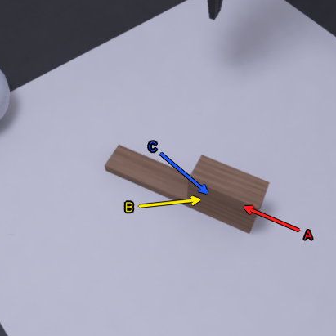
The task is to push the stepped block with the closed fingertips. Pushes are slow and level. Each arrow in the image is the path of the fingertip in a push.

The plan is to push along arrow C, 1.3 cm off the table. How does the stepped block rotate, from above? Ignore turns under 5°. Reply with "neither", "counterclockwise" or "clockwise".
neither
